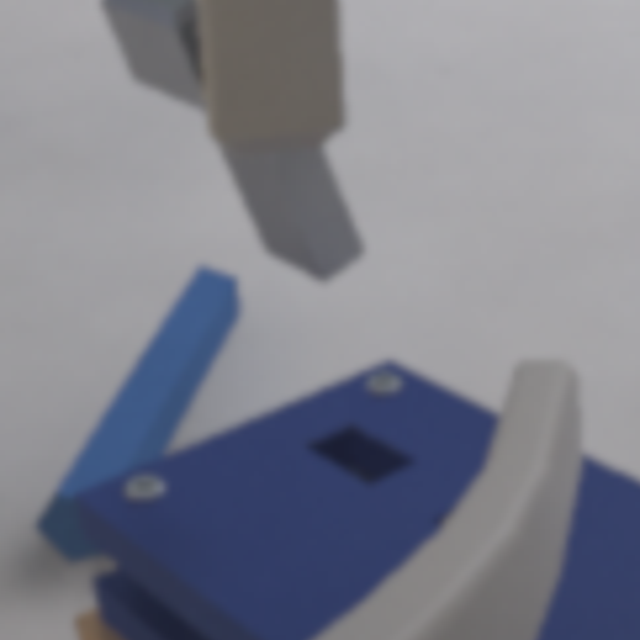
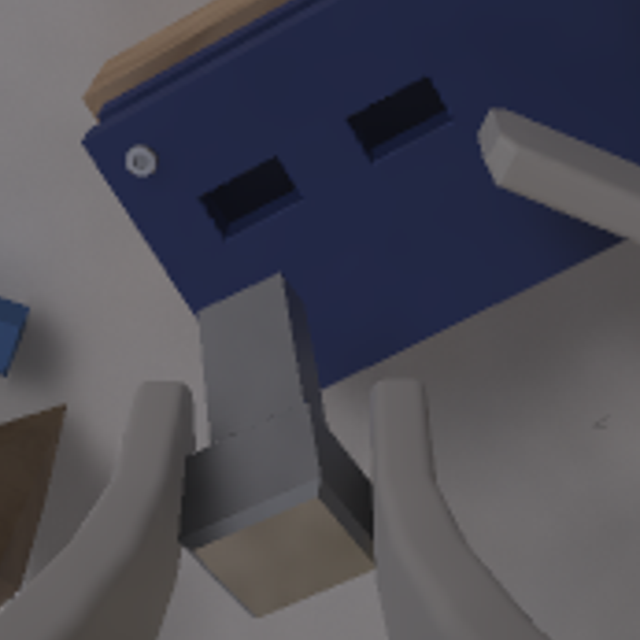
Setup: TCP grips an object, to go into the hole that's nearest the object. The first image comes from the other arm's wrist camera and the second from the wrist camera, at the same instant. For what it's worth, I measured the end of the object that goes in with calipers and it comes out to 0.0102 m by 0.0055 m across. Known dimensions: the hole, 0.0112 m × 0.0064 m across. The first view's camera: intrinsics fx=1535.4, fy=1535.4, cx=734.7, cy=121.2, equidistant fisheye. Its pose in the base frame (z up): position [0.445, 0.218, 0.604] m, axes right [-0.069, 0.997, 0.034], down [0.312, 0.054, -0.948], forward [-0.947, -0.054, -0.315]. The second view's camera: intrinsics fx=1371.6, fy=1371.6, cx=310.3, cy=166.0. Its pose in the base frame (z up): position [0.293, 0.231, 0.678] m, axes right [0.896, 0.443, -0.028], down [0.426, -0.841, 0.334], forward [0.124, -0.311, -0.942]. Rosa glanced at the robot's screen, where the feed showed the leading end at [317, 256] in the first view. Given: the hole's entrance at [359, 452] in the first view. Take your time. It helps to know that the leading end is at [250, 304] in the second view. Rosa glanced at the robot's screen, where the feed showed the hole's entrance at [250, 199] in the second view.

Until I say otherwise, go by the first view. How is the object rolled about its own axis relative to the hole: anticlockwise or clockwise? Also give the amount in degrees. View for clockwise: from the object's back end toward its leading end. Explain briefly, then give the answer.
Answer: Across its leading end, its midline runs from [300, 269] to [333, 243]
Matched to the hole, that would run from [301, 269] to [332, 243]
So it's rolled about 2° clockwise
Final answer: clockwise, 2 degrees
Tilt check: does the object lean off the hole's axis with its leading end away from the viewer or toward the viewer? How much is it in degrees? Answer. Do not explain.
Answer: away, 12 degrees
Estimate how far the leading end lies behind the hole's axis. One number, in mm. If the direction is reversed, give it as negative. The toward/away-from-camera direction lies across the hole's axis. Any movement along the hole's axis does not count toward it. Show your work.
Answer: The first view: leading end at [317, 256], hole at [359, 452]
The second view: leading end at [250, 304], hole at [250, 199]
Let g be the gap along the axis, d the offset away from the first view's camera, and s the offset to the right in the first view
s ≈ -2.8 mm
In the first view it looks 19.6 mm out along the axis: 0.86 g + 0.51 d = 19.6
In the second view it looks 2.2 mm across the axis (right is positive): -1.0 d - 0.07 s = 2.2
Solving: g = 24.0 mm, d = -2.0 mm
Final answer: -2.0
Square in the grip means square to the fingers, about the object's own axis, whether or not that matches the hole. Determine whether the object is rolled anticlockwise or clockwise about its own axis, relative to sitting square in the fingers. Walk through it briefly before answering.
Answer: Across its leading end, its midline runs from [300, 269] to [333, 243]
Square in the fingers, that would run from [297, 265] to [337, 247]
So it's rolled about 25° anticlockwise
Final answer: anticlockwise
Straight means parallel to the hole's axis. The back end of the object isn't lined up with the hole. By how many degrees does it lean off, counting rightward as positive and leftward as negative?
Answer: -16°
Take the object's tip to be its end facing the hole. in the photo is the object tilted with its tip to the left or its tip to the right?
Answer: right
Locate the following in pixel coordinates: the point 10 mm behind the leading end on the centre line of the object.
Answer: [282, 176]
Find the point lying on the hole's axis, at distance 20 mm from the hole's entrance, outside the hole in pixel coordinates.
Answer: [346, 283]
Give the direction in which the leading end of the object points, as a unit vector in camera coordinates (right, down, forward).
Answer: [0.19, 0.82, 0.55]
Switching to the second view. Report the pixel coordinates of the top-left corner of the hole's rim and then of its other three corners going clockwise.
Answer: [198, 198], [276, 157], [302, 199], [225, 240]
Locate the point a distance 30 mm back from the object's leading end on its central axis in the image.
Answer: [282, 528]
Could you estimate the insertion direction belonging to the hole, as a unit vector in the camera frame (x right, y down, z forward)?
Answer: [0.03, -0.33, 0.94]
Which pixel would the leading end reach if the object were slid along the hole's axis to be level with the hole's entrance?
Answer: [264, 222]
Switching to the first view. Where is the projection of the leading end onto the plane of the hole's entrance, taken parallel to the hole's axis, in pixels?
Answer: [334, 464]
